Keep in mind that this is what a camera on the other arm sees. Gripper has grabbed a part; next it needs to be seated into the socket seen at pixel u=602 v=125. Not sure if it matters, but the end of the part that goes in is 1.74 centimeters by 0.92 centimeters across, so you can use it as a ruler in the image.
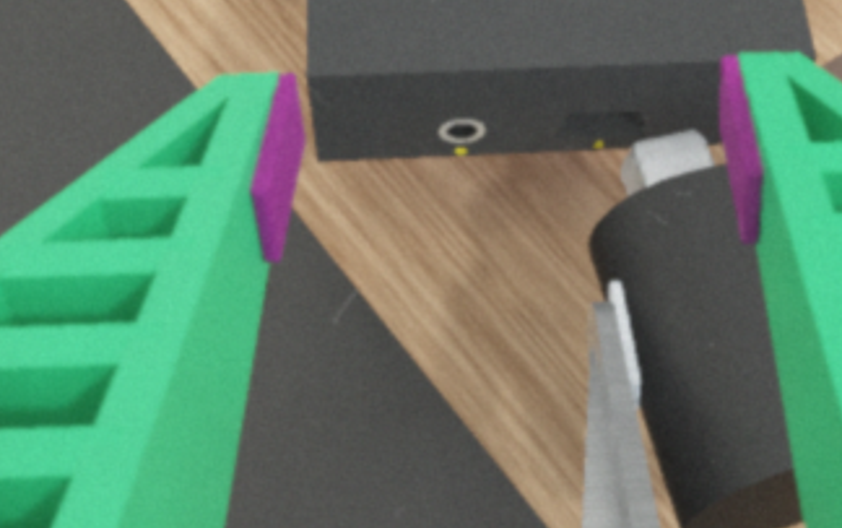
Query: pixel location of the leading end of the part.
[662, 147]

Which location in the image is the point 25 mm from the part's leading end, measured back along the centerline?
[706, 263]

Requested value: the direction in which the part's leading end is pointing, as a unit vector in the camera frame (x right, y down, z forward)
[-0.27, -0.78, 0.56]

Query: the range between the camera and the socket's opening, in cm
28.3 cm

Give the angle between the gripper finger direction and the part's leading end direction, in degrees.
23

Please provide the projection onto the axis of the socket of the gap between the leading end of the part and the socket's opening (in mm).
8

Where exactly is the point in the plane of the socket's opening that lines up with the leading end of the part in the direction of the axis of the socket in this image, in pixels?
[657, 112]

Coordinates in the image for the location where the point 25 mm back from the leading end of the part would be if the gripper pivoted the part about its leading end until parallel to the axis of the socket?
[680, 267]

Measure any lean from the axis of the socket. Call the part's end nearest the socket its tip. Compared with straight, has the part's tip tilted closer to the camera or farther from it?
Closer to the camera.

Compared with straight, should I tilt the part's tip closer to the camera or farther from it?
Farther from the camera.

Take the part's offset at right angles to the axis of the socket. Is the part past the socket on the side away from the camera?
No

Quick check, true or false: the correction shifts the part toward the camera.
False

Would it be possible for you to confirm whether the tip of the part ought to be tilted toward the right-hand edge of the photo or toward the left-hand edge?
It ought to be tilted toward the right-hand edge.

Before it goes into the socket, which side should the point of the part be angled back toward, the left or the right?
It should be angled back toward the right.
